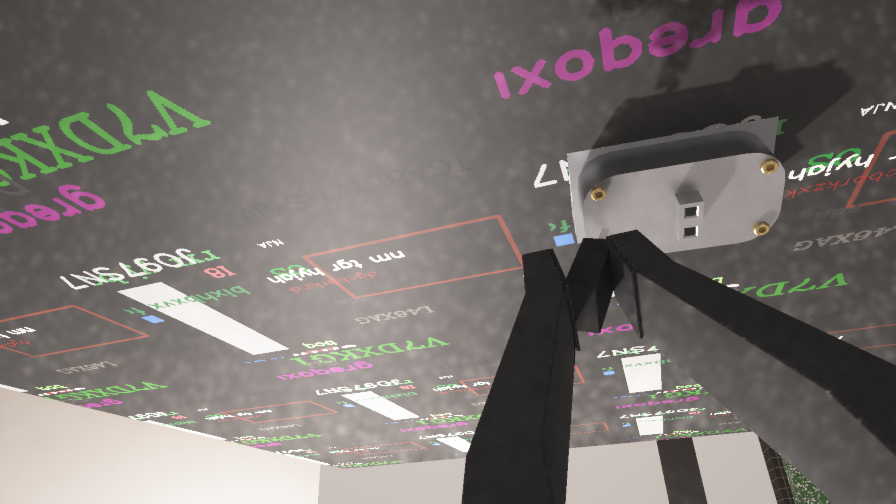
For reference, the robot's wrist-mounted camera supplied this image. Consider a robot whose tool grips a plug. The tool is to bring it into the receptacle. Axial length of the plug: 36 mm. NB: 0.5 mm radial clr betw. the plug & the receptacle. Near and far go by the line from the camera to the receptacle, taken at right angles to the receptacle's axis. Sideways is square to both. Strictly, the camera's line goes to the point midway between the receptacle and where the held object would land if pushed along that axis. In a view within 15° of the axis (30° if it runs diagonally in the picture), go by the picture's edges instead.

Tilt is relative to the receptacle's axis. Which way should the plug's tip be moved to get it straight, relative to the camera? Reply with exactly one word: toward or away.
toward

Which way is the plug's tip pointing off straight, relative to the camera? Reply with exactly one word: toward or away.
away

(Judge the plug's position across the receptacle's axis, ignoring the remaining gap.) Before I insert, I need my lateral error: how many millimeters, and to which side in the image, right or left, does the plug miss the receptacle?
26 mm, left

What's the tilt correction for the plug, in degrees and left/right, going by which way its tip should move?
17° left

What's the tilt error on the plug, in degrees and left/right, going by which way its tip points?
17° right
